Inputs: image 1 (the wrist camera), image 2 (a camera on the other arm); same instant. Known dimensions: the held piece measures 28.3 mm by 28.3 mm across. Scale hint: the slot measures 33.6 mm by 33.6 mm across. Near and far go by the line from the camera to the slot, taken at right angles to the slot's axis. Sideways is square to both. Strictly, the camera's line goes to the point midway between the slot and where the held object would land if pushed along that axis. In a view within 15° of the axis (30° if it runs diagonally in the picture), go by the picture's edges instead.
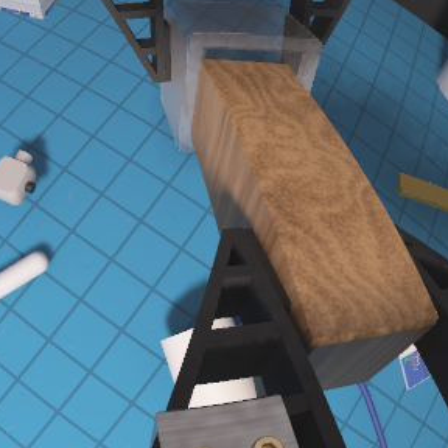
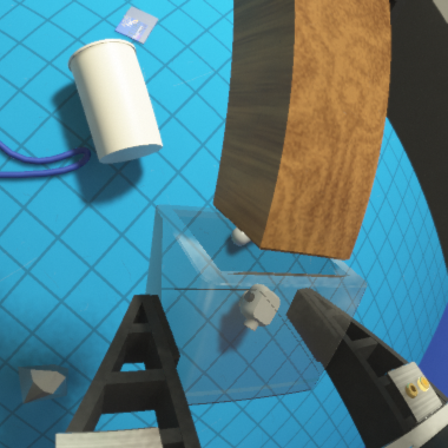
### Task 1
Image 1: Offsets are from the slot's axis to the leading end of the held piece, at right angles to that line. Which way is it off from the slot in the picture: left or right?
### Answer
Left

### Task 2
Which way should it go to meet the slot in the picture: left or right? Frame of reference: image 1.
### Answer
Right

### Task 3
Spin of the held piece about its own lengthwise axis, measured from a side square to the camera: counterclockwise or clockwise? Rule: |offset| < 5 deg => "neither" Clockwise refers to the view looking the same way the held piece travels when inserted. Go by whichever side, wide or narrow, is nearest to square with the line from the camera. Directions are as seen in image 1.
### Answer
clockwise

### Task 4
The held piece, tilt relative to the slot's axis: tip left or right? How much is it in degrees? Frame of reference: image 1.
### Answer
1.9 deg right

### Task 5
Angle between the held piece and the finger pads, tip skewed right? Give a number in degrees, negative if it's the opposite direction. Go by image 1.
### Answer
2.2

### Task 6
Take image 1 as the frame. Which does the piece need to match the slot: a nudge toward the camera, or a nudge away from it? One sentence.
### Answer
It needs a nudge away from the camera.

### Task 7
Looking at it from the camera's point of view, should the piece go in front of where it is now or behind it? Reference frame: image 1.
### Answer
behind
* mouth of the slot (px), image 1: (249, 97)
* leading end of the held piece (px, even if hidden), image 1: (236, 98)
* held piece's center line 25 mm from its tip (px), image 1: (261, 146)
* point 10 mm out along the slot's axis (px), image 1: (260, 114)
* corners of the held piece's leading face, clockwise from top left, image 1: (202, 60), (282, 65), (265, 132), (192, 131)
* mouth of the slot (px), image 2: (257, 237)
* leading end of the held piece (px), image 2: (278, 231)
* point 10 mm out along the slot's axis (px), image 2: (265, 199)
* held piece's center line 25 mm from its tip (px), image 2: (300, 135)
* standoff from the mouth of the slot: 2.5 mm
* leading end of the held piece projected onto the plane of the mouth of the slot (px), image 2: (276, 240)
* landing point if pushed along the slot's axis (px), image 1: (234, 94)
